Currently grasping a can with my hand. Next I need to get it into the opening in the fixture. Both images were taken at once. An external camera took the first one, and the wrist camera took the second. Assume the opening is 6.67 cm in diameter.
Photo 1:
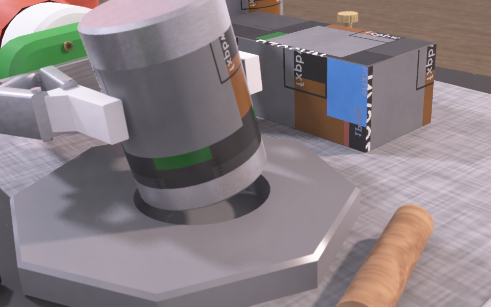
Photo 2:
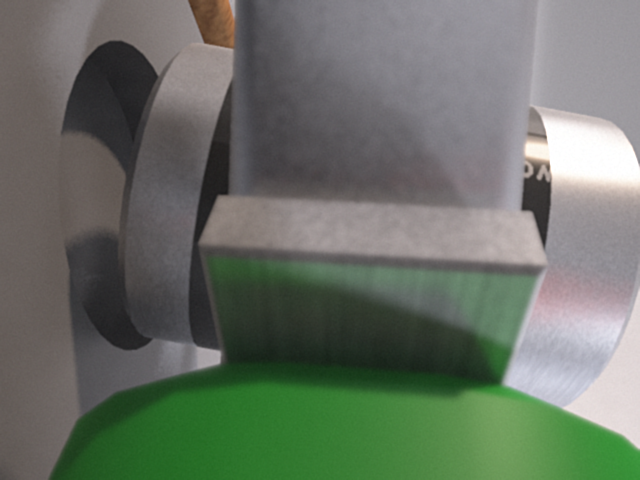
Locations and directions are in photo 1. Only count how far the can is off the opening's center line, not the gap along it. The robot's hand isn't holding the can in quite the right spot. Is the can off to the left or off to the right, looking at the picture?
It's off to the right.
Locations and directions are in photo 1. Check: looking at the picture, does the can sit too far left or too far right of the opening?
Too far right
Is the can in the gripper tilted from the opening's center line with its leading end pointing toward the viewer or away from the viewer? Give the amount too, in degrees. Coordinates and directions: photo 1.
away, 3 degrees
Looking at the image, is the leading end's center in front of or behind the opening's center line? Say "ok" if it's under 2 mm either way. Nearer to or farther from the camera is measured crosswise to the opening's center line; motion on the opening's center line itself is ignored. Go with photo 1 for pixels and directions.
ok
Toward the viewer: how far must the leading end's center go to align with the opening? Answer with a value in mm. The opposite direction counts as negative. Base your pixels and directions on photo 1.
1.0
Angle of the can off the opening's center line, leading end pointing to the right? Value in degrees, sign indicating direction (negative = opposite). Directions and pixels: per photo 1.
12
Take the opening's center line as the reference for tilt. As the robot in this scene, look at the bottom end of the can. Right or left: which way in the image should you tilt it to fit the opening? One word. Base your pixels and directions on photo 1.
left
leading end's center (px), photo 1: (203, 175)
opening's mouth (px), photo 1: (202, 191)
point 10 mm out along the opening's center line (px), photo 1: (200, 172)
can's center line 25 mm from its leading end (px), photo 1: (189, 130)
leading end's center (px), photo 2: (172, 191)
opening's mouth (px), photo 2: (140, 198)
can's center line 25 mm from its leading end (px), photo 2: (284, 212)
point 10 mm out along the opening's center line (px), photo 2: (183, 197)
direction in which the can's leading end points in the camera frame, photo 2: [-0.98, -0.18, 0.00]
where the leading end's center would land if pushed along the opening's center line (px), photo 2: (137, 192)
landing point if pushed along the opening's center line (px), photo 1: (205, 189)
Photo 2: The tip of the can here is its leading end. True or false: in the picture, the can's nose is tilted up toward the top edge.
True
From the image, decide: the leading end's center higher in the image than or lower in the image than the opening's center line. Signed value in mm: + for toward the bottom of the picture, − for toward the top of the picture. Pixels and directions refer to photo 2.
-1.4
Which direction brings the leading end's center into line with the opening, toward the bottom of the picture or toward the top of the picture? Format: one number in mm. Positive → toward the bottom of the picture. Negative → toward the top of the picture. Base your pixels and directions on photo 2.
1.4
